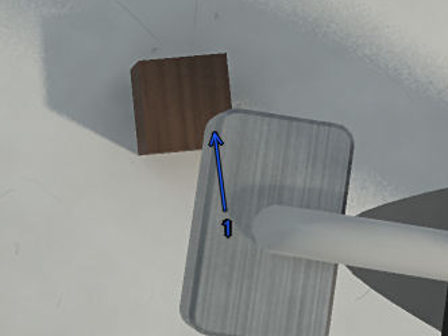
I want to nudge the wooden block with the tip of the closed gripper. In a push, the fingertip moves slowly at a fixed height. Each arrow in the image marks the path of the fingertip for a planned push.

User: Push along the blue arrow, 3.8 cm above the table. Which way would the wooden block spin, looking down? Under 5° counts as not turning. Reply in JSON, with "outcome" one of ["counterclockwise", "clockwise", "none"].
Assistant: {"outcome": "counterclockwise"}
